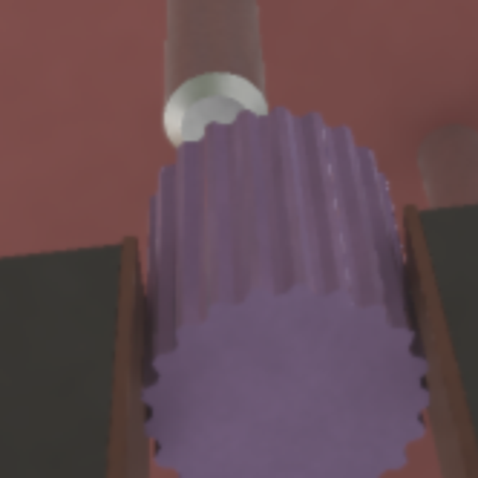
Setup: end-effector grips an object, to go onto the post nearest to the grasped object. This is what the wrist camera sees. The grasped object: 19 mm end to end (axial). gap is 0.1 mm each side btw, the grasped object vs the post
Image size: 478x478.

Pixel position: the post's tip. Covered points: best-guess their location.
[216, 127]
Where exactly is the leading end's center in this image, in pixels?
[270, 211]
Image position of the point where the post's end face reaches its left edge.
[180, 130]
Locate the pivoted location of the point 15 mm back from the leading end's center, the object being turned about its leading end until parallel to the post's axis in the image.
[283, 360]
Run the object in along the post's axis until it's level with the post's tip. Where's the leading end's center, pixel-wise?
[261, 121]
